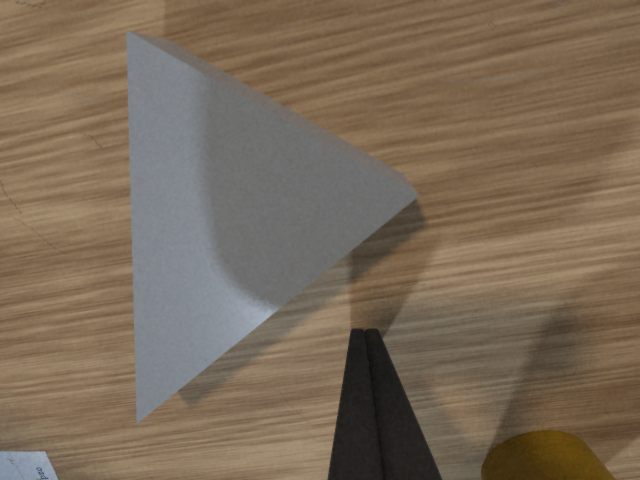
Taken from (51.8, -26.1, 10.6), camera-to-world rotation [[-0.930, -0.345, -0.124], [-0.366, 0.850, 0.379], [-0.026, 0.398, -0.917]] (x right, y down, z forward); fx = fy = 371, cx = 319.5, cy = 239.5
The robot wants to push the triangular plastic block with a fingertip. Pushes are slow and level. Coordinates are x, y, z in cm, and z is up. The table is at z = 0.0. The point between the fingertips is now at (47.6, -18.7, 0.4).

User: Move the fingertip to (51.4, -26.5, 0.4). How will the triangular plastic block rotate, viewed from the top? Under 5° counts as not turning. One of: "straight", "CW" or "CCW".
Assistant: CCW
